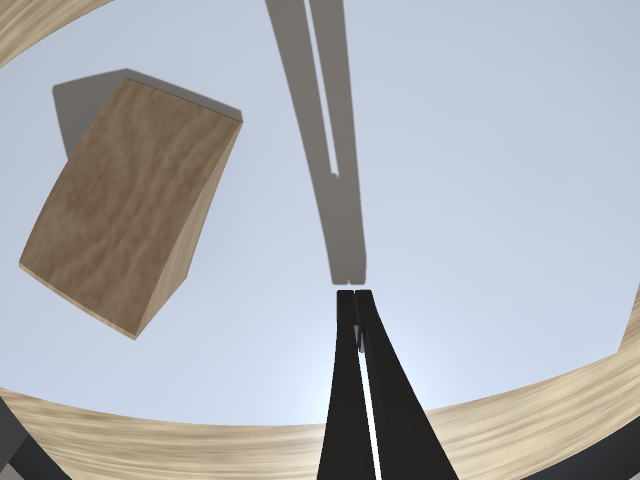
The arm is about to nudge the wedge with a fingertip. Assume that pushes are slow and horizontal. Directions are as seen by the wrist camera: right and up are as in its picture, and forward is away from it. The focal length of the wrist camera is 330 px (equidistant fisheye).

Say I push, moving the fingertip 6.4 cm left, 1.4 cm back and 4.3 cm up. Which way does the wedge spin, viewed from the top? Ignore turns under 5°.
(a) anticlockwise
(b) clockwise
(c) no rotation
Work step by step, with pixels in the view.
The push goes from [353, 303] to [167, 178].
In the view, it goes mostly left.
The center of mass is at [126, 212]. Projected to the push's height, it's at [137, 206].
The push's line passes above the center of mass.
Pushing left, above the center of mass, turns it counterclockwise.
Answer: a

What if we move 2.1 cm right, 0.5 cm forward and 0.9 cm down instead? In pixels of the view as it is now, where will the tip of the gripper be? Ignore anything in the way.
[406, 322]
